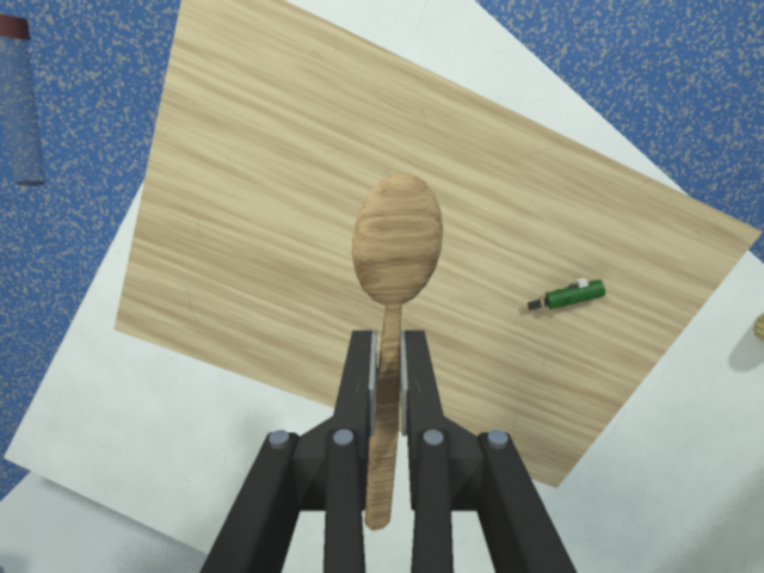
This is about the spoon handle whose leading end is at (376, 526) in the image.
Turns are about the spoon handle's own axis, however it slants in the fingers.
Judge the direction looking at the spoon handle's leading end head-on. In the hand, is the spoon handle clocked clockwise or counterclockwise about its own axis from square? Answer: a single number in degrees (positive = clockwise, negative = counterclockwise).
+14.2
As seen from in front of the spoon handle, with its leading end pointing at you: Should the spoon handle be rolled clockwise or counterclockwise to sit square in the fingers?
counterclockwise
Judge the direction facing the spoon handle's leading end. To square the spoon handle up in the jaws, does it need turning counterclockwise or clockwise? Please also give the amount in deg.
14.2° counterclockwise
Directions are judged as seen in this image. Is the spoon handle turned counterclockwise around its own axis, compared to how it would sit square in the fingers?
yes
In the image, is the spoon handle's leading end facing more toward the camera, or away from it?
away
